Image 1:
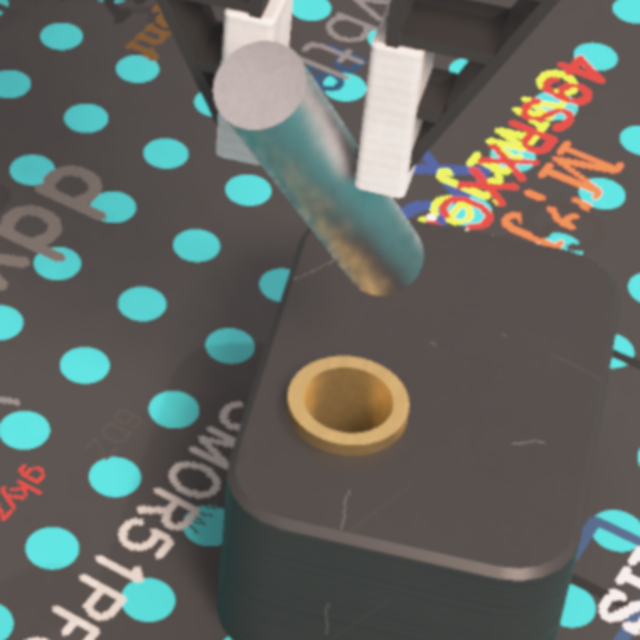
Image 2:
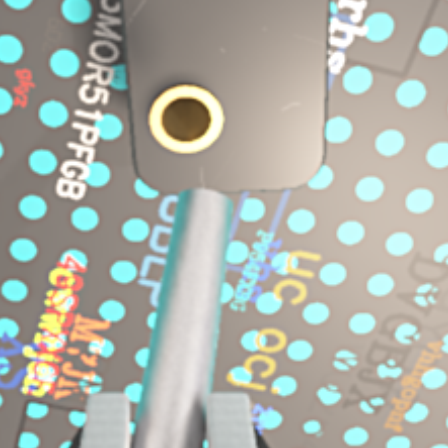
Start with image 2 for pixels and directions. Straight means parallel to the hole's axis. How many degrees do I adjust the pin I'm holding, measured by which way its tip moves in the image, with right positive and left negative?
-14°
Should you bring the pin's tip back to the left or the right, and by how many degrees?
The left, 14°
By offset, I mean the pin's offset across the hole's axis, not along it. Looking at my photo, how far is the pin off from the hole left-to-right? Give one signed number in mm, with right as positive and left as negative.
+2.7 mm
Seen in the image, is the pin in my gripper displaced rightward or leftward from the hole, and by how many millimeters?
Rightward, 2.7 mm
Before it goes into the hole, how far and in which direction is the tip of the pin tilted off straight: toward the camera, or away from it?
30° toward the camera
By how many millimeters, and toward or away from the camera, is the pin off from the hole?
2.7 mm away from the camera.
